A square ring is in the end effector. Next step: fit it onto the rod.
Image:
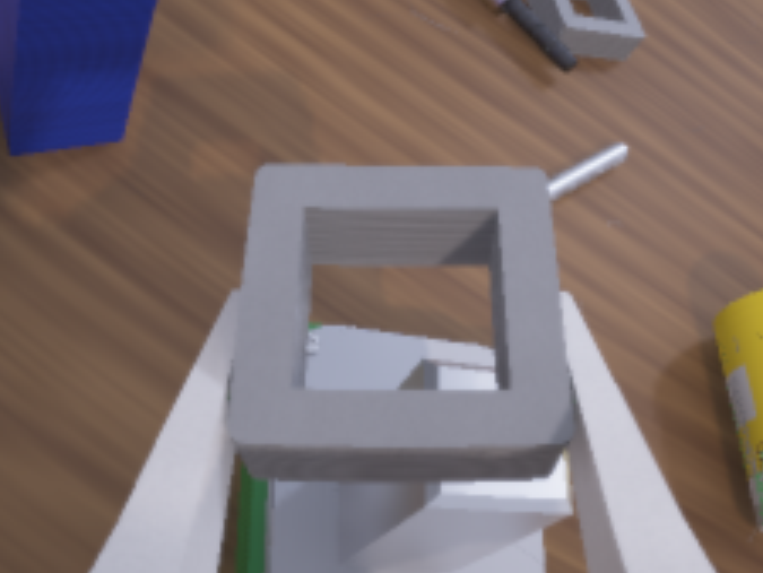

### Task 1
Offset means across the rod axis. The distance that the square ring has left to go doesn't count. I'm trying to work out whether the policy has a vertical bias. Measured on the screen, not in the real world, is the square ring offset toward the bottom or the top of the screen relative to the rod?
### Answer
Top
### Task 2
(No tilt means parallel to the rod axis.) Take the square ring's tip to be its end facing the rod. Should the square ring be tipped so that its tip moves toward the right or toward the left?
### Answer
Its tip should move toward the left.
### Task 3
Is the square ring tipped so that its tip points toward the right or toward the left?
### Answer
Its tip points toward the right.
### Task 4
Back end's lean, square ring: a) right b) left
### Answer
b
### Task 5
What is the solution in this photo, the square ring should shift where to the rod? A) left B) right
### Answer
B
